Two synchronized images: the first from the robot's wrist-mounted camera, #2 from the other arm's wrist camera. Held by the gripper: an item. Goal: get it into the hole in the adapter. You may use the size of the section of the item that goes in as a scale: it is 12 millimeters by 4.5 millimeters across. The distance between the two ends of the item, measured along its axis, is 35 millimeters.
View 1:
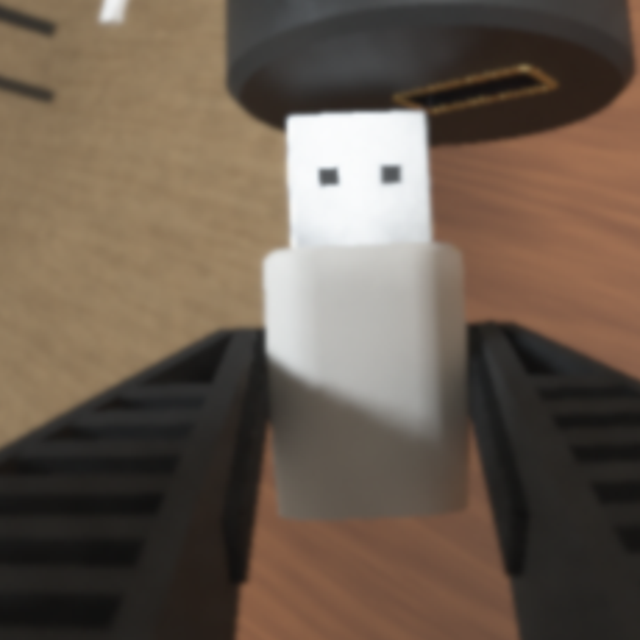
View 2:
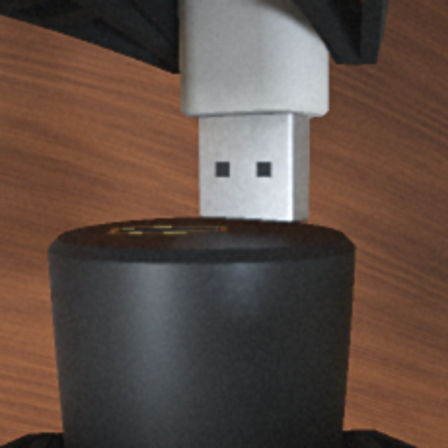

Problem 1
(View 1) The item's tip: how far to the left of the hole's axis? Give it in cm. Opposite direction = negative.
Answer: 1.0
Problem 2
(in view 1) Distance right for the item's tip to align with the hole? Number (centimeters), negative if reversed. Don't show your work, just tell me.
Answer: 1.0
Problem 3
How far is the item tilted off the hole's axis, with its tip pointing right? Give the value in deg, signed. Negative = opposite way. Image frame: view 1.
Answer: -1
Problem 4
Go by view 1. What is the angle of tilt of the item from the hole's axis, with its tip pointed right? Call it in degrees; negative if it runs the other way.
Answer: -1
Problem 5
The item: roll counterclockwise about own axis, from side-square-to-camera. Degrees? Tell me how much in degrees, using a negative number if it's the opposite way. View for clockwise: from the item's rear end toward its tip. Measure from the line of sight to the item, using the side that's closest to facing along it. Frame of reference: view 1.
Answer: -1
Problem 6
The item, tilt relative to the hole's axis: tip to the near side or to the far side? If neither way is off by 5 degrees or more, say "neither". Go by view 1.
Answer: neither
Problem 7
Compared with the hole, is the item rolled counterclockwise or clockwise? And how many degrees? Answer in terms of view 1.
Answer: 36 degrees clockwise
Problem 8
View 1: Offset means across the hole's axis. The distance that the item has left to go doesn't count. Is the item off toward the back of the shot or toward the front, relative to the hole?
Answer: Toward the back
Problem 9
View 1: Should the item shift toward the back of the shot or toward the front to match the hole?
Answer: Toward the front
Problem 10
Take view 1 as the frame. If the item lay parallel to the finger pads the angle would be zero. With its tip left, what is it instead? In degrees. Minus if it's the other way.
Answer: 1
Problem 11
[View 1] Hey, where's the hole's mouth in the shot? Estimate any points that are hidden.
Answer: [474, 91]
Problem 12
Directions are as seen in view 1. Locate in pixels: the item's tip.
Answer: [356, 118]
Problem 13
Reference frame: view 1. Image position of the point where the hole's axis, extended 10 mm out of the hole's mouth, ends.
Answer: [480, 202]
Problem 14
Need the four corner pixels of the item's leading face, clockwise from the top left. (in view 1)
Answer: [287, 115], [426, 109], [422, 123], [291, 128]
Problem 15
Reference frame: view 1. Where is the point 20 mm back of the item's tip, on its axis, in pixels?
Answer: [366, 343]
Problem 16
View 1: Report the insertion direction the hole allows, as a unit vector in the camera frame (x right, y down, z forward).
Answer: [-0.03, -1.00, 0.01]
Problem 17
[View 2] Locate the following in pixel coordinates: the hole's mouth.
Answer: [168, 229]
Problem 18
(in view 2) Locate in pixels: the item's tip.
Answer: [253, 218]
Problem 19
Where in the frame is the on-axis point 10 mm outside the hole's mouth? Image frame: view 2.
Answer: [166, 147]
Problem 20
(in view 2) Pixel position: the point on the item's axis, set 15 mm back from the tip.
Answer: [252, 89]
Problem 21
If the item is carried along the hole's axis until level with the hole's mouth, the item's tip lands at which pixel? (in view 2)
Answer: [253, 232]
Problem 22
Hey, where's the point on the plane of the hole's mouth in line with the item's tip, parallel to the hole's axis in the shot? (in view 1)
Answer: [356, 101]
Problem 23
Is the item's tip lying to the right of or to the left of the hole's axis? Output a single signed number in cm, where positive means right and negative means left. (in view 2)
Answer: 1.0
